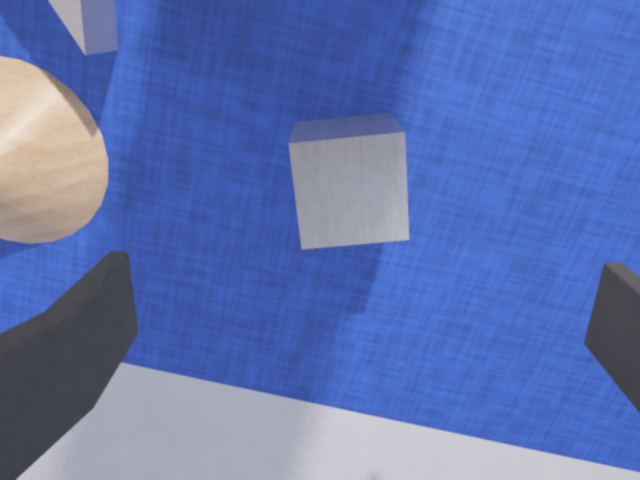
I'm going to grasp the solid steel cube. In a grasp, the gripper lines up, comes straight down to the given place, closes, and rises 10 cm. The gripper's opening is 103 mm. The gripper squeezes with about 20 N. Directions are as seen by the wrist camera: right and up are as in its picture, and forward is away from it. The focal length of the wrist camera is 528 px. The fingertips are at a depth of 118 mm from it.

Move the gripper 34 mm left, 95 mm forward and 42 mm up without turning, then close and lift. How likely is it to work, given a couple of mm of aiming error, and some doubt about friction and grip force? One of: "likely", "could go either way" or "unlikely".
unlikely

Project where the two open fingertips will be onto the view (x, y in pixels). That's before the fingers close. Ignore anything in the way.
(132, 165) and (387, 171)

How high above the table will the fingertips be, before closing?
14 mm

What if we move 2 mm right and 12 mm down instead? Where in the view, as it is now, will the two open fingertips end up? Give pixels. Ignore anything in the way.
(142, 348) and (601, 359)

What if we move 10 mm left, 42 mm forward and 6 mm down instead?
(150, 300) and (489, 308)

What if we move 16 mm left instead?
(63, 294) and (523, 305)

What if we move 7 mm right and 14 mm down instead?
(166, 358) and (625, 369)

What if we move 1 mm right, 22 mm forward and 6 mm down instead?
(168, 308) and (554, 317)
